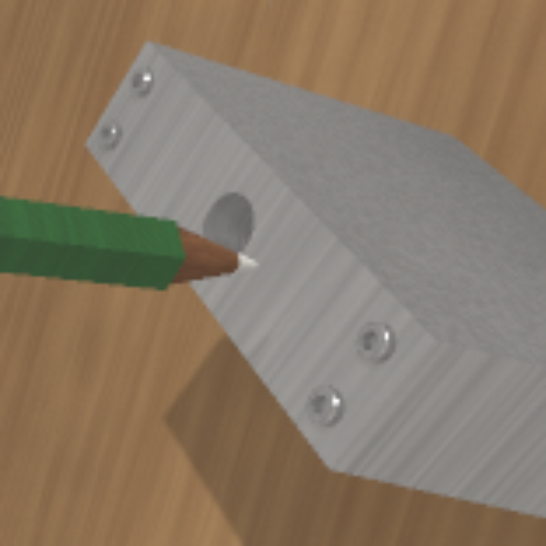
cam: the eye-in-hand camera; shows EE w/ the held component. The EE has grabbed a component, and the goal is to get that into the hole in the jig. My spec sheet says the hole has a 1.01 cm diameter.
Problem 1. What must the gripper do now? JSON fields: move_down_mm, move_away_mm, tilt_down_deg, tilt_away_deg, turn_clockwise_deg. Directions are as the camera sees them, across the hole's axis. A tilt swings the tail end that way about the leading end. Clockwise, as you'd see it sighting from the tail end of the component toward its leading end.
{"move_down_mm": -3.9, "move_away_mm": 20.3, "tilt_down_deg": -6, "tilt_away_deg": 8, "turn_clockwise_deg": 0}
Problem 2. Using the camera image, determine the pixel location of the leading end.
[253, 265]
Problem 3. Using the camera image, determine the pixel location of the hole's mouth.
[227, 227]
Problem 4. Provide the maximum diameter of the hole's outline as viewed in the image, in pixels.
72 px
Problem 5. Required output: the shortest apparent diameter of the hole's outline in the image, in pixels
49 px
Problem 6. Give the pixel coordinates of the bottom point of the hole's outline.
[217, 261]
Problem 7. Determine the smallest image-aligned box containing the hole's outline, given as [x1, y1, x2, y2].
[202, 192, 253, 262]
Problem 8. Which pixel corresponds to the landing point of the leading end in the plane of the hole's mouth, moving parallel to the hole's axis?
[326, 284]
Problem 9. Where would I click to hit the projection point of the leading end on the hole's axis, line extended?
[160, 209]
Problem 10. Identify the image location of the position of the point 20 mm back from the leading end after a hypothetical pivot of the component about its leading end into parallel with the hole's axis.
[116, 228]
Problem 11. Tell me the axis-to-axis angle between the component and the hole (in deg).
10°
